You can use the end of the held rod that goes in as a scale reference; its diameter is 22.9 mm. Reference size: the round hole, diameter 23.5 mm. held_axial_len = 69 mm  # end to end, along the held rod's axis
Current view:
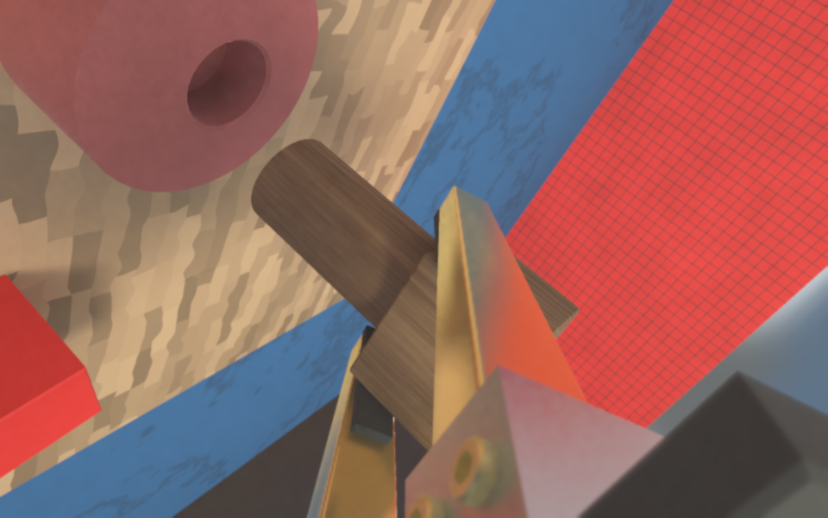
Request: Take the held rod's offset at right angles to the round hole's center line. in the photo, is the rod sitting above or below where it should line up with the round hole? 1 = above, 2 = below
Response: 2
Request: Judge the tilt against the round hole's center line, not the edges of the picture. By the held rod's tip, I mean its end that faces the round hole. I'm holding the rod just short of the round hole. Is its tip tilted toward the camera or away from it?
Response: Away from the camera.
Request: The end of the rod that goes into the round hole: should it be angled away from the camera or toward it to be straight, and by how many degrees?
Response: Toward the camera, 3°
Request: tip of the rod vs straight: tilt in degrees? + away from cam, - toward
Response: +3°
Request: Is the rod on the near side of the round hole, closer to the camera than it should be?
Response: No
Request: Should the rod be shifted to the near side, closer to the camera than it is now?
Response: Yes
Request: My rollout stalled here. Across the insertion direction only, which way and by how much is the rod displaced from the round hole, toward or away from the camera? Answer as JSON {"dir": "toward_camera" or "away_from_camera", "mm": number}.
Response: {"dir": "away_from_camera", "mm": 2}
